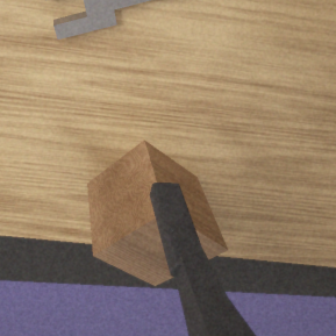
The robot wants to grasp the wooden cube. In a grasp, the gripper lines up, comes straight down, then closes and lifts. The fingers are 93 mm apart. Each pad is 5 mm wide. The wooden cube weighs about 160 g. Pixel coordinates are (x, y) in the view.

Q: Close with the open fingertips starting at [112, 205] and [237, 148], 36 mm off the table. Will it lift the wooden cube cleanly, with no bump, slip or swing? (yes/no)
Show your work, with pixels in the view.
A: Way in: a finger hits the wooden cube at [106, 246].
Answer: no
